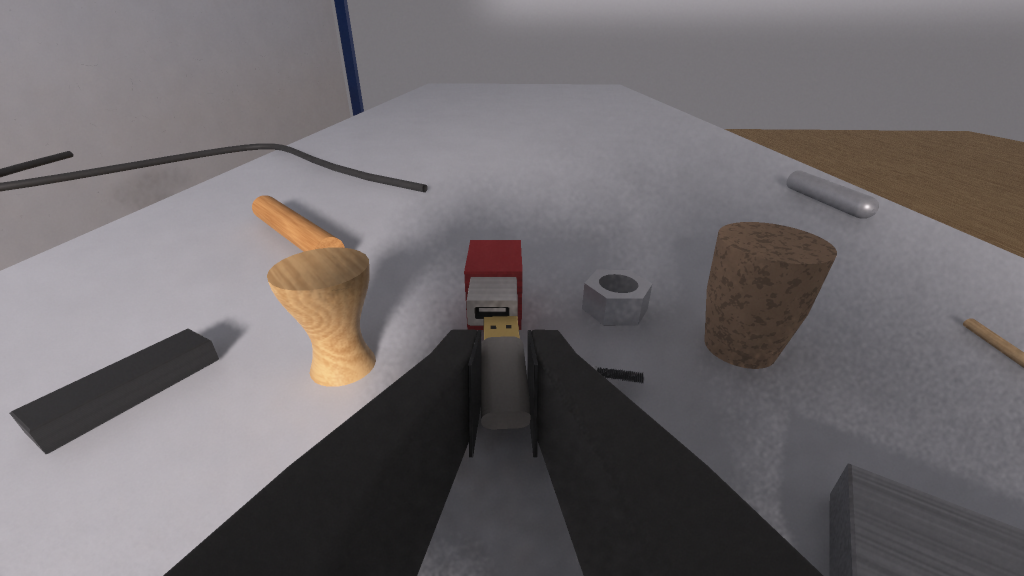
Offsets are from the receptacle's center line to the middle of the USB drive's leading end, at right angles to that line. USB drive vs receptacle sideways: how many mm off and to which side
3 mm, right
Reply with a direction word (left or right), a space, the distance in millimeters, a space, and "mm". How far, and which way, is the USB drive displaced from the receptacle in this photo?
right 3 mm
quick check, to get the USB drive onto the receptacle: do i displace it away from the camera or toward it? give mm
toward the camera, 2 mm
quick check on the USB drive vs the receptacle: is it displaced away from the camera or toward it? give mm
away from the camera, 2 mm
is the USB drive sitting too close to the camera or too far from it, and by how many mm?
too far from the camera, 2 mm
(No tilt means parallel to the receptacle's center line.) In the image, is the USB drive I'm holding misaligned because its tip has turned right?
No
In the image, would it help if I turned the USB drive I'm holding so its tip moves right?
Yes
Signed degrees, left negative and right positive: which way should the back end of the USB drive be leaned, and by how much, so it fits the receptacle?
-4°
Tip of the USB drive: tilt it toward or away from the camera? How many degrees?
Away, 8°
